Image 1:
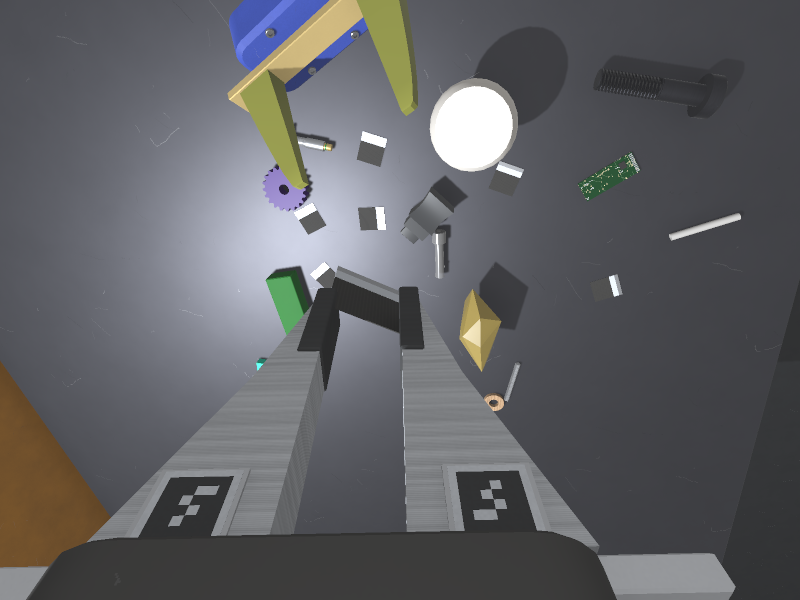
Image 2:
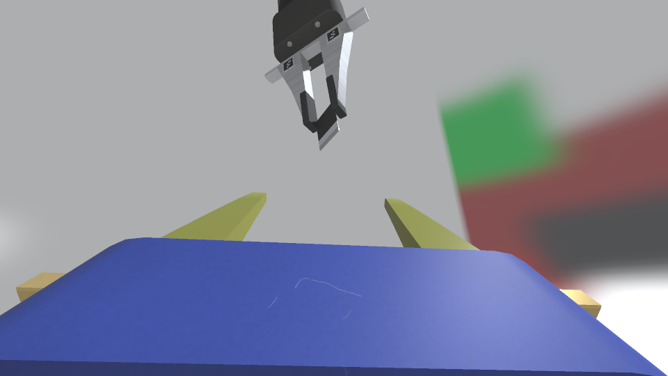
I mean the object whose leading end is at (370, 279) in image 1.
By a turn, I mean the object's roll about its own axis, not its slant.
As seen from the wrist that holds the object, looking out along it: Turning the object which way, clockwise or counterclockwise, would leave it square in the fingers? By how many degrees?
Counterclockwise, 26.1°
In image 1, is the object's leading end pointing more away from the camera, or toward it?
Away
